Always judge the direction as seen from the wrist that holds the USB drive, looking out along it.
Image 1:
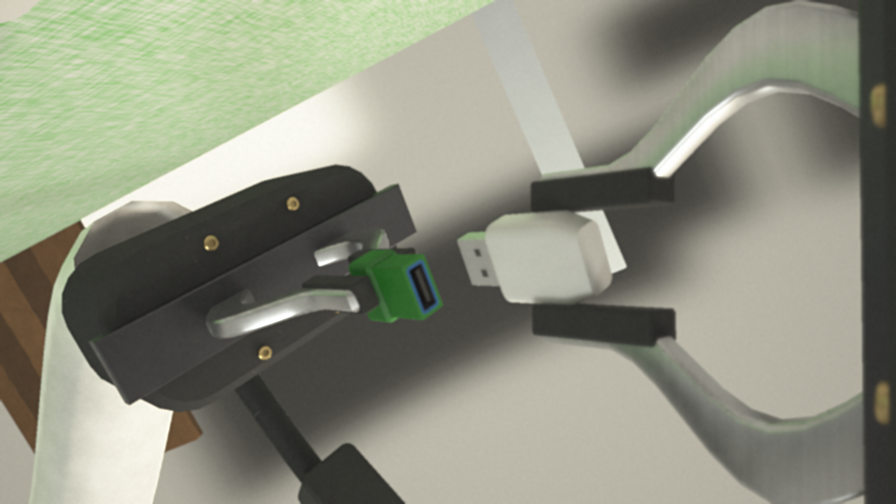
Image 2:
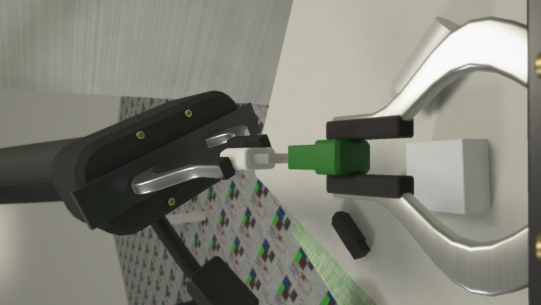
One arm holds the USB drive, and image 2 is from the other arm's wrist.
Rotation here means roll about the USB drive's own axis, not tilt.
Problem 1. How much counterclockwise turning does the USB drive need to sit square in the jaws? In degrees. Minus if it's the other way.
-24.8

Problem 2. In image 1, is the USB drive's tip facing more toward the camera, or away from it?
Away
